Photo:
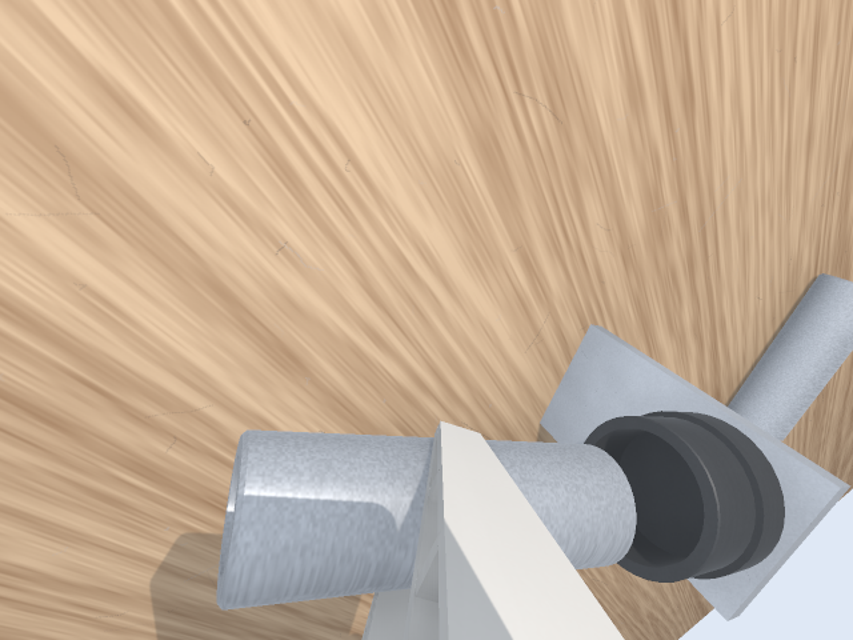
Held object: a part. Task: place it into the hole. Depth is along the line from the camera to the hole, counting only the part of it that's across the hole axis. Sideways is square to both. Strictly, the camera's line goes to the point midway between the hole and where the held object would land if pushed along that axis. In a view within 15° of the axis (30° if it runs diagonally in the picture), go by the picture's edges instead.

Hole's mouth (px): (636, 494)
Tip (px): (588, 502)
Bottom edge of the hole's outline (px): (657, 567)
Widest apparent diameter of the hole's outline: 147 px
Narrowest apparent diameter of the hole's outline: 110 px
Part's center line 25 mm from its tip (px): (521, 504)
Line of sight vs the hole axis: 35 degrees
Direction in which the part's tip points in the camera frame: [0.90, 0.15, 0.41]
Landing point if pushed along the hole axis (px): (618, 498)
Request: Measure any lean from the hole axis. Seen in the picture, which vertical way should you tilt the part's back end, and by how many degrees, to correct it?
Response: Down, 3°
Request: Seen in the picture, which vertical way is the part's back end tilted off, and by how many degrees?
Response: Up, 3°
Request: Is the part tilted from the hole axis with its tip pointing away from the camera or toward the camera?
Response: Toward
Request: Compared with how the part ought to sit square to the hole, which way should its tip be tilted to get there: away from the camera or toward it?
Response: Away from the camera
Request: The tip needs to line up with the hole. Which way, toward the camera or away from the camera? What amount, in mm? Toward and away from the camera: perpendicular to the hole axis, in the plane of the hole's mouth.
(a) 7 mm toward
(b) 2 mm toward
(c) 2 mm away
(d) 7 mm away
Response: a
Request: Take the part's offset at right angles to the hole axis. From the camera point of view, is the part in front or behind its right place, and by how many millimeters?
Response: Behind, 7 mm
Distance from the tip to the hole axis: 7 mm
